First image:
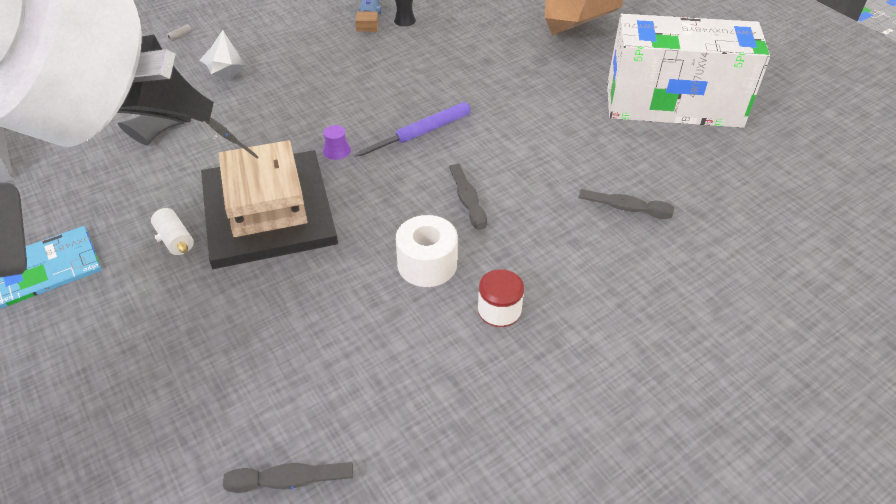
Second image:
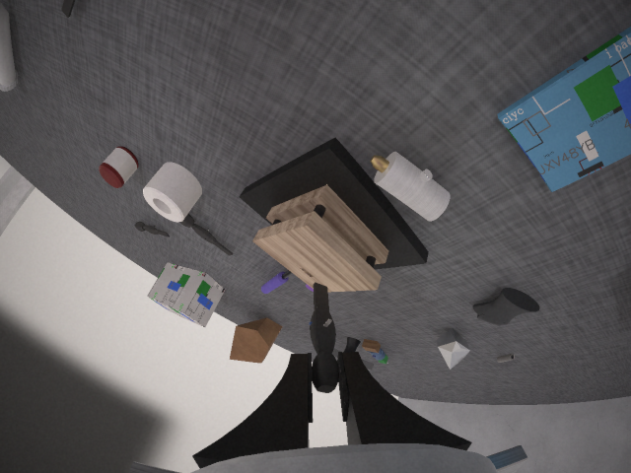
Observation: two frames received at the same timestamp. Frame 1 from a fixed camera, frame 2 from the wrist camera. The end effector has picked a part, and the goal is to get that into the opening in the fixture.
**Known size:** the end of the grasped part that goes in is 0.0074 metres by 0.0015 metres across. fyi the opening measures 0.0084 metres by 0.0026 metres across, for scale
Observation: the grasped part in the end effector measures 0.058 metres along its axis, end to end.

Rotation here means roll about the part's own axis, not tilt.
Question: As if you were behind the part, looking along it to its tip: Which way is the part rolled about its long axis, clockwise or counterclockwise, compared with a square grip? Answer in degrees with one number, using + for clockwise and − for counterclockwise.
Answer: 27

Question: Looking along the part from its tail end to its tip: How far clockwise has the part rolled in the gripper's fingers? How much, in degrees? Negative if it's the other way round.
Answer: 27

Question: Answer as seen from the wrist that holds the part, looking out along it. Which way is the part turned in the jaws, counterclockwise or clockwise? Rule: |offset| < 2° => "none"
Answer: Clockwise
